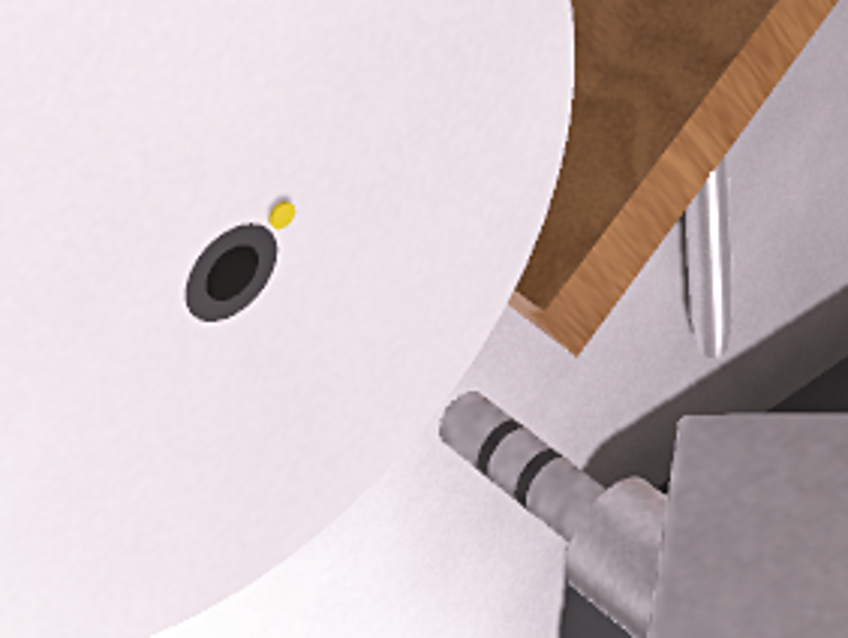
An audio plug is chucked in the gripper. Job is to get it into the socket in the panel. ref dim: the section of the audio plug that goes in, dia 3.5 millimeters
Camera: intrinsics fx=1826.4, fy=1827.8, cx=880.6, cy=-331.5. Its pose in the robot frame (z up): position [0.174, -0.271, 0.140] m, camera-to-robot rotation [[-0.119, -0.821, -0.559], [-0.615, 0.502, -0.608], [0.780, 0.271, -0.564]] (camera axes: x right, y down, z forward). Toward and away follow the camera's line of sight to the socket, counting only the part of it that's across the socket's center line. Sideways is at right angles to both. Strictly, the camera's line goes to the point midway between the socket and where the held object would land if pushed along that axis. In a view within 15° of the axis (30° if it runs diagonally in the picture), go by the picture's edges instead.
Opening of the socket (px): (232, 272)
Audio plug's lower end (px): (456, 413)
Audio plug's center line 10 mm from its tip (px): (563, 497)
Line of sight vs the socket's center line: 47°
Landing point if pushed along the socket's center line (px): (229, 237)
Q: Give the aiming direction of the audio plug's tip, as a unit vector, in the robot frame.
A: [-0.02, -0.01, -1.00]
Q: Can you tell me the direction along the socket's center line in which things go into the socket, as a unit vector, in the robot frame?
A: [0.00, 0.00, -1.00]
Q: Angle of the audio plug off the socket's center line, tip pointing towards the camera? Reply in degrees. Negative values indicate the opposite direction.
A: -1
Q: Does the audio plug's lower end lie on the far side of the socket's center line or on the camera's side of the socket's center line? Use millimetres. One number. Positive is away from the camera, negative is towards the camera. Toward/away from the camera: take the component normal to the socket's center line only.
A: -2.5
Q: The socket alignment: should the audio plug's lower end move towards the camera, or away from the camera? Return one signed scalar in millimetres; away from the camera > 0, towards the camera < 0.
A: 2.5
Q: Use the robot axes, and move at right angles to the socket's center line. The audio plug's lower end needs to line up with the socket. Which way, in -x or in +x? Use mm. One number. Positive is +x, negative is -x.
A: -2.8
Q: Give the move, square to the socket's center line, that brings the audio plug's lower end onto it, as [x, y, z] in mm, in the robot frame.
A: [-2.8, 0.9, 0.0]
